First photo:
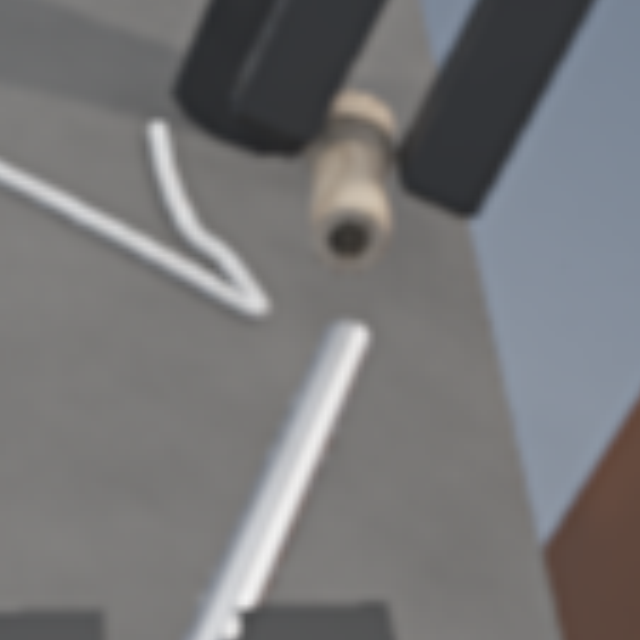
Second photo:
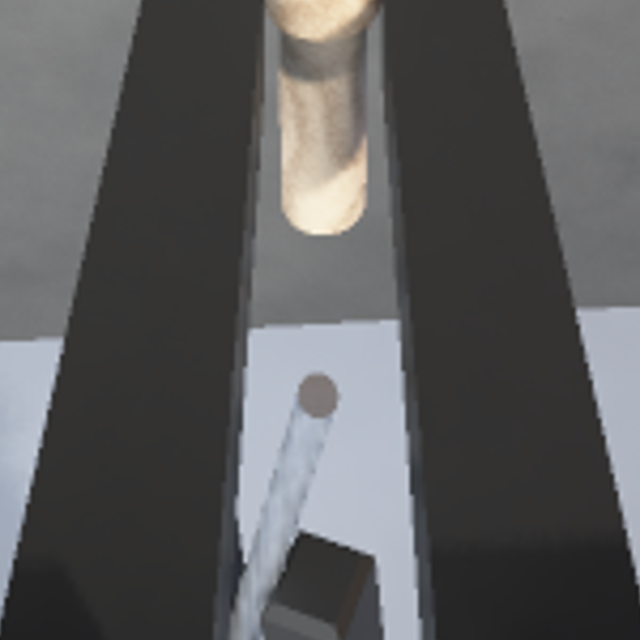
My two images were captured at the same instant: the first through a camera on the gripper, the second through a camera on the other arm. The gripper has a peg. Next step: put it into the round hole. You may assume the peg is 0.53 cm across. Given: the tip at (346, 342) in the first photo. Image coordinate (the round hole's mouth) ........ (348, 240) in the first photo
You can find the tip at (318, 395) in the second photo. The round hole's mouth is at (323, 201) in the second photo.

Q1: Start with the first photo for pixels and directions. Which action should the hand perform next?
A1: Swing the peg's rear end 13° right and 5° closer to the camera, pivoting on its tip. Shift the peg 1.8 mm farther from the camera. Then slide it straight in.
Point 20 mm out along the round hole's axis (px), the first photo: (347, 312)
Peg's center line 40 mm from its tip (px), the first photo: (240, 584)
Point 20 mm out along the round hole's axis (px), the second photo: (324, 322)
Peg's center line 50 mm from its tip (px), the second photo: (262, 573)
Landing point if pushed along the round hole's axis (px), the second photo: (317, 213)
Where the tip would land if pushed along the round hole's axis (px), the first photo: (348, 227)
